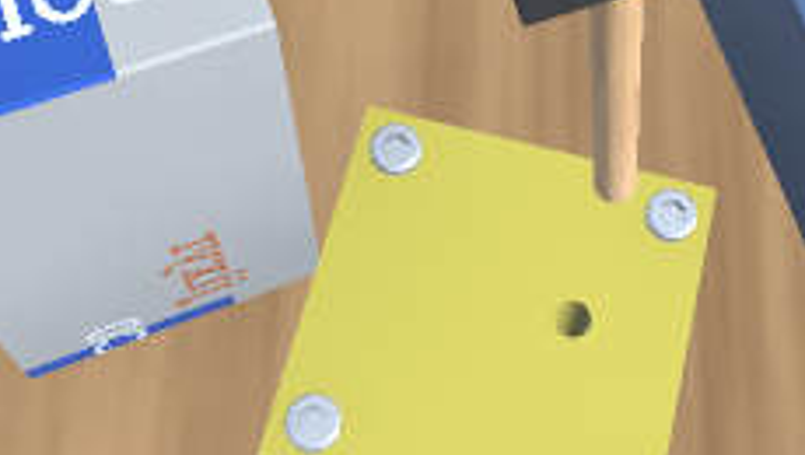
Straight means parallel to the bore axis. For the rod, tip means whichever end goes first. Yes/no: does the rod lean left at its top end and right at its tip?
yes

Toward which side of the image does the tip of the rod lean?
Right
